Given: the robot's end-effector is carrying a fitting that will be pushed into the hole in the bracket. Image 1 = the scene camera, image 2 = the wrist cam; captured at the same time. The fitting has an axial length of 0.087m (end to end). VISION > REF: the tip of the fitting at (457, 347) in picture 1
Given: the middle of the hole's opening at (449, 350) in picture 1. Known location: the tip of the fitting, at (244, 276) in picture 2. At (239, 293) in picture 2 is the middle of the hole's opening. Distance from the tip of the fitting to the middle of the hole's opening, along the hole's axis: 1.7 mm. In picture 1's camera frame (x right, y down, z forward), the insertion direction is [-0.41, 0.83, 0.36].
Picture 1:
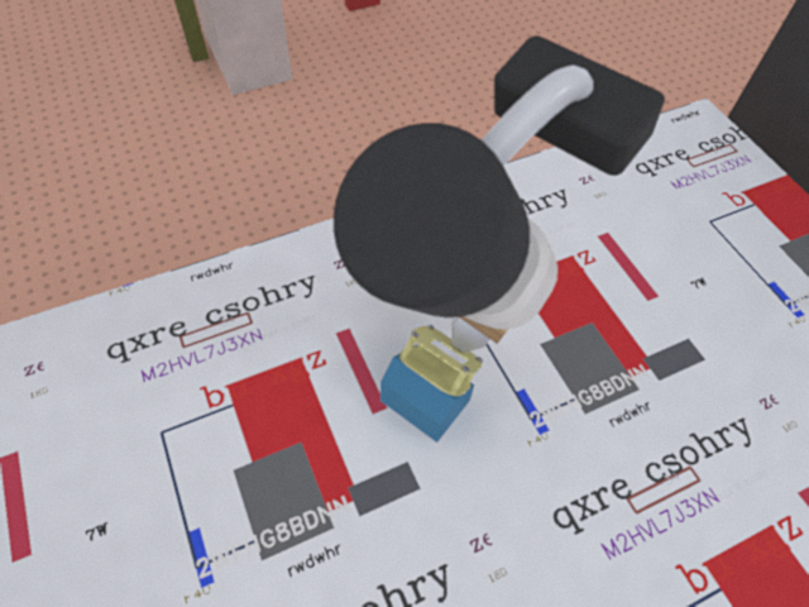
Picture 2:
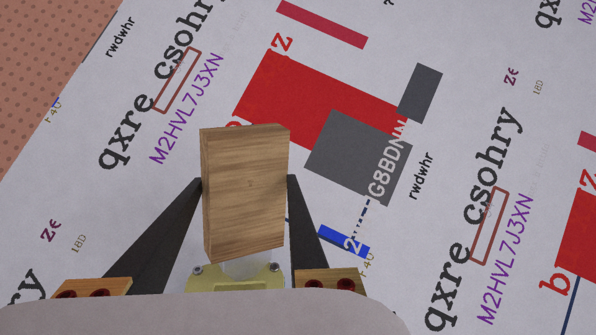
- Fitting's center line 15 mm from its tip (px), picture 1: (469, 331)
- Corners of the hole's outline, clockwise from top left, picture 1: (429, 341), (437, 337), (468, 359), (462, 363)
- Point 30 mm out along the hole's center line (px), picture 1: (467, 316)
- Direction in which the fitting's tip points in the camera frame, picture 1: [-0.58, 0.80, 0.13]
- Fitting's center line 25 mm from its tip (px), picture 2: (244, 239)
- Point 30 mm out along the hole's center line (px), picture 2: (233, 258)
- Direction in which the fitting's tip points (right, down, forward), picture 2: [-0.06, 0.93, 0.37]
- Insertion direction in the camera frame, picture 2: [0.01, 0.79, 0.61]
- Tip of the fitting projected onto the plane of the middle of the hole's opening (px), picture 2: (244, 278)
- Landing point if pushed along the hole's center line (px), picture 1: (456, 349)
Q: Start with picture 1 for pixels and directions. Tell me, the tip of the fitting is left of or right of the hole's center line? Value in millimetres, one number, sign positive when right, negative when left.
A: 4.4
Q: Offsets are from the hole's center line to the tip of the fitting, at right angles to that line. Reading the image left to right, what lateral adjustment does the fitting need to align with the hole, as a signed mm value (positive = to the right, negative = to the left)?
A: -4.4 mm
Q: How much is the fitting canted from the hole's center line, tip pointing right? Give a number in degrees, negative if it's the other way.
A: -8
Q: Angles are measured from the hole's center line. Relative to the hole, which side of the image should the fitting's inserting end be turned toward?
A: Right
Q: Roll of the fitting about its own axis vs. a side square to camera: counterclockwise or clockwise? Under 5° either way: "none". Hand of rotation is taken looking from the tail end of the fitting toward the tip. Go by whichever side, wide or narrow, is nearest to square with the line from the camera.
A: Counterclockwise
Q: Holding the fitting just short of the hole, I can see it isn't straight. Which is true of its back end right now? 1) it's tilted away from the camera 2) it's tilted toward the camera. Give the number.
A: 1
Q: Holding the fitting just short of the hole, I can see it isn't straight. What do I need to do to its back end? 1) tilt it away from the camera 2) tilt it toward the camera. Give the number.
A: 2
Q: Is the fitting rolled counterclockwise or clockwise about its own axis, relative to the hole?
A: Counterclockwise
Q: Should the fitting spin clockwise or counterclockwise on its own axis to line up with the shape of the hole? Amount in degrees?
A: 25° clockwise
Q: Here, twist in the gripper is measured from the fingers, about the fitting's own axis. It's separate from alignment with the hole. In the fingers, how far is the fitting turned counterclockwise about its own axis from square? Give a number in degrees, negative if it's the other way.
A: 26
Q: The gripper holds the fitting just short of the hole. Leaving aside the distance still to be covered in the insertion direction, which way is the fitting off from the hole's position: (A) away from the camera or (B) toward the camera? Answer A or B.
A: A
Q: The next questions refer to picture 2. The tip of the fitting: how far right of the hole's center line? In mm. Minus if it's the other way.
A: 4.2
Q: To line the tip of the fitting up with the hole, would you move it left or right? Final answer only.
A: Left
